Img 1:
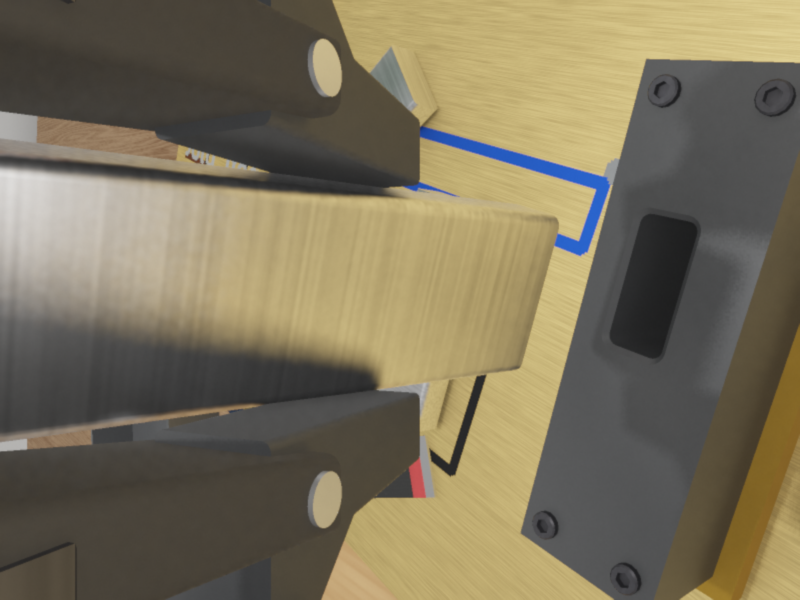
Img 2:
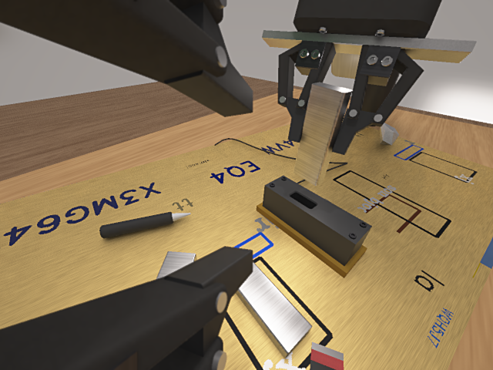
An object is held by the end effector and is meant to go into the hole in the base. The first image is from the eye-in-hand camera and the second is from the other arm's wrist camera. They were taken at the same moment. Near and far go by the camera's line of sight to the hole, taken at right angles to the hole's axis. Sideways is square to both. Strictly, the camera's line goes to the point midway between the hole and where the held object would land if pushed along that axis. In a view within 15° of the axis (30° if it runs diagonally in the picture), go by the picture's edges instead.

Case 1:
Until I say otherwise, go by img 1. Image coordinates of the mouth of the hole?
(648, 286)
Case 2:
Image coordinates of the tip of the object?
(513, 287)
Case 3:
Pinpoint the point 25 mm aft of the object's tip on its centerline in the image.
(391, 288)
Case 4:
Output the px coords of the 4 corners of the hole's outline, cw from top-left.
(640, 211), (697, 223), (656, 362), (604, 342)
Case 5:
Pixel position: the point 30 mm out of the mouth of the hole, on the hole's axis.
(550, 283)
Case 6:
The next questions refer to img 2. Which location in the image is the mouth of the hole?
(303, 199)
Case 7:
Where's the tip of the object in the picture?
(307, 176)
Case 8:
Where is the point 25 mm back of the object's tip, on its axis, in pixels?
(314, 150)
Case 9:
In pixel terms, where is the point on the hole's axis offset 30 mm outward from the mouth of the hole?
(309, 172)
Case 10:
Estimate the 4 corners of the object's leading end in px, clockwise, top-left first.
(292, 172), (300, 168), (323, 181), (316, 186)
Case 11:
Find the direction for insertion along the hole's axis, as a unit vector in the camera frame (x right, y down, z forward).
[-0.04, 0.81, 0.59]
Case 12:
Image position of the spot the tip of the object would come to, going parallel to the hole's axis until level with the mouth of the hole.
(301, 203)
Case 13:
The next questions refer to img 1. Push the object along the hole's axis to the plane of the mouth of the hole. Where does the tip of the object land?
(613, 289)
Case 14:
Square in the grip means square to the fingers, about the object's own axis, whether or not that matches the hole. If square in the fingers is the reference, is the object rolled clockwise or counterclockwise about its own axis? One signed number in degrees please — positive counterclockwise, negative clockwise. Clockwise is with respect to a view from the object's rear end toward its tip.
-19.0
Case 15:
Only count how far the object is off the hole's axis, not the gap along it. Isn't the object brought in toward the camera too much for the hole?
No
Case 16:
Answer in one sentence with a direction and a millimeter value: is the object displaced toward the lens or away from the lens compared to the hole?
It is displaced 7 mm away from the lens.
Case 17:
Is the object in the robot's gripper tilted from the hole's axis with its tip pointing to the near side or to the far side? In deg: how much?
near side, 0.8°
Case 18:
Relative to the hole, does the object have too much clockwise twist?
Yes.
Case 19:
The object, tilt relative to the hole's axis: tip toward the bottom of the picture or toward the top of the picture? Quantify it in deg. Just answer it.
up, 1.0°
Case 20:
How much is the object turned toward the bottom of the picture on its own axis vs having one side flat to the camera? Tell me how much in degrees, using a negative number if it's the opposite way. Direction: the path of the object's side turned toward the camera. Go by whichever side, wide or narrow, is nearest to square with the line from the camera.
18.5
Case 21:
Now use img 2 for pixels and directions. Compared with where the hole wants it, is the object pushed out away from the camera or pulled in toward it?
Pulled in
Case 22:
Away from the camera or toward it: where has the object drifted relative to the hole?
Toward it
